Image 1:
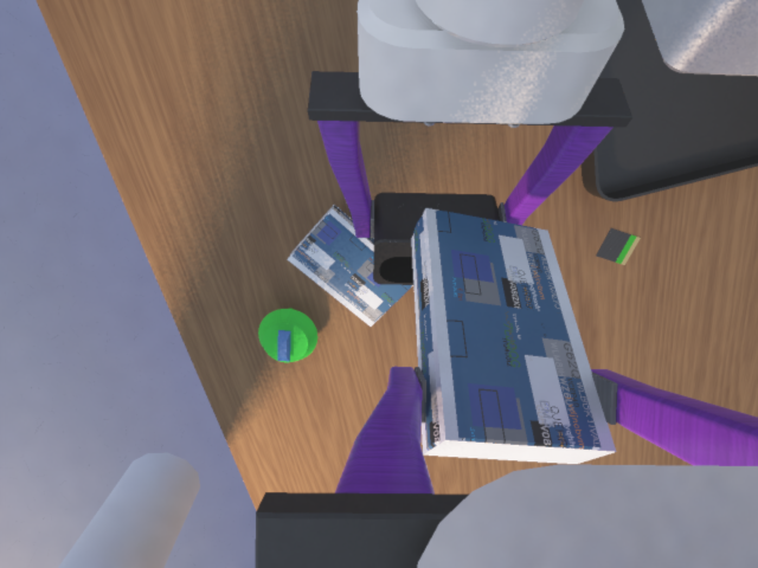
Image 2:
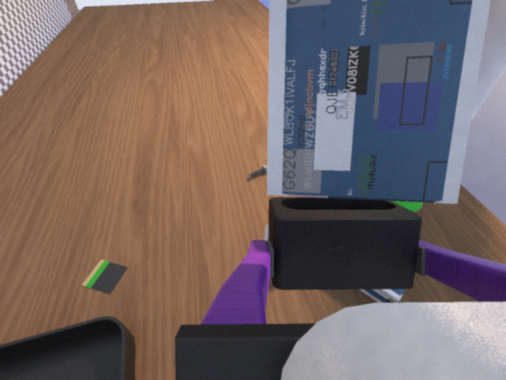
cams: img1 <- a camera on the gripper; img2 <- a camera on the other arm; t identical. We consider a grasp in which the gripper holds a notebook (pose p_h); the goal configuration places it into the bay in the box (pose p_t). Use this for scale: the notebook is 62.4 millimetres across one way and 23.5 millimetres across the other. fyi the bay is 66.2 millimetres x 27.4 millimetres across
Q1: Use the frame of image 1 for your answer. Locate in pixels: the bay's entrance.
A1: [432, 270]

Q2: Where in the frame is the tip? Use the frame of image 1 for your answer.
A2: [477, 234]

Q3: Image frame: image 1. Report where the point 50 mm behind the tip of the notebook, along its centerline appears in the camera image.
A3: [493, 325]

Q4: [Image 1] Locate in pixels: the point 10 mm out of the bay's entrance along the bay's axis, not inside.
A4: [433, 283]

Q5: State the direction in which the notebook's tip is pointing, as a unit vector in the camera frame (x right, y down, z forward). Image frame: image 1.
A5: [0.00, -0.82, 0.57]

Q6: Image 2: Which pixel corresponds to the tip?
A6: [352, 192]

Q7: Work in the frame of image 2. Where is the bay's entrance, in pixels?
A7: [336, 203]

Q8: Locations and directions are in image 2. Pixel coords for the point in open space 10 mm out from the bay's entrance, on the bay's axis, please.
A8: [337, 187]

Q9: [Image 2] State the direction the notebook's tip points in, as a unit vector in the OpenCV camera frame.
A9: [0.00, 0.98, 0.21]

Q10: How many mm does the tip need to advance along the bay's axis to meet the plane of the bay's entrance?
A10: 19.4 mm

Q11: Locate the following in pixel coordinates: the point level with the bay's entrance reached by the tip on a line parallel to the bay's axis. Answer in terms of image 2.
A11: [348, 240]

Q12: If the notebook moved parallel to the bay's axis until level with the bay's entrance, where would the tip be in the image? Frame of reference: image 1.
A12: [472, 205]

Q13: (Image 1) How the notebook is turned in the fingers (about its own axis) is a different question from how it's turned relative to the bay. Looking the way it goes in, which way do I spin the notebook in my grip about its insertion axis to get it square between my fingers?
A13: Counterclockwise

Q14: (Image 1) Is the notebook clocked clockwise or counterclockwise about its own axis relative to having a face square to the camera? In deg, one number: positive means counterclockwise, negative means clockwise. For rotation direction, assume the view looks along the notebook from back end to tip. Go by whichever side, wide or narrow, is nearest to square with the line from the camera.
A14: -31

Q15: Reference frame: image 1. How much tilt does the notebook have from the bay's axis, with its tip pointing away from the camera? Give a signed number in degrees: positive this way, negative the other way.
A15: 0

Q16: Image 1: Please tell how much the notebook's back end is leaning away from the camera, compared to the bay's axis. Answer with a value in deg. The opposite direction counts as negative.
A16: 0

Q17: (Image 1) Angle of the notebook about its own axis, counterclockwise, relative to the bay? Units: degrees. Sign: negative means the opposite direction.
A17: -13

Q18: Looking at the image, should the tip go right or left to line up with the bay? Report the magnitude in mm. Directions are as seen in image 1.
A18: Left, 26.4 mm

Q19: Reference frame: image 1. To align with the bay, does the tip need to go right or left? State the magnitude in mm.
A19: Left, 26.4 mm

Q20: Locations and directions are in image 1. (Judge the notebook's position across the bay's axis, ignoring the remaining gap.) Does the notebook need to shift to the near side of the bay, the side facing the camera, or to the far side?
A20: far

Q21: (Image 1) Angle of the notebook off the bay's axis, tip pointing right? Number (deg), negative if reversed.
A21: 0
